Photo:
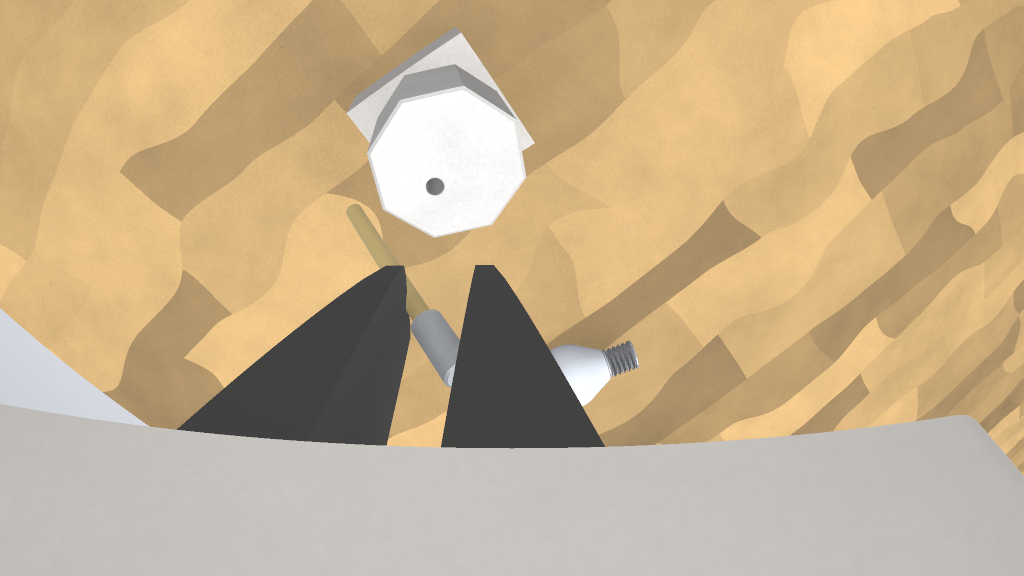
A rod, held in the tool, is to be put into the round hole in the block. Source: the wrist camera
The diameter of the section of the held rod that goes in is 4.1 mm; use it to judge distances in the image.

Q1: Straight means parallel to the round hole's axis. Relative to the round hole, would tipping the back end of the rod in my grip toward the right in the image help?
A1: No
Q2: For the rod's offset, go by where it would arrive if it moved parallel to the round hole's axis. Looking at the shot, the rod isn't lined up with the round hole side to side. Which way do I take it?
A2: Right
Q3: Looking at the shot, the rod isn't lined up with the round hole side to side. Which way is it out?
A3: Left
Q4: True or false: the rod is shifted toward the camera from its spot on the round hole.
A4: False
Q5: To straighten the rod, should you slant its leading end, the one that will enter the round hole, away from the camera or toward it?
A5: away
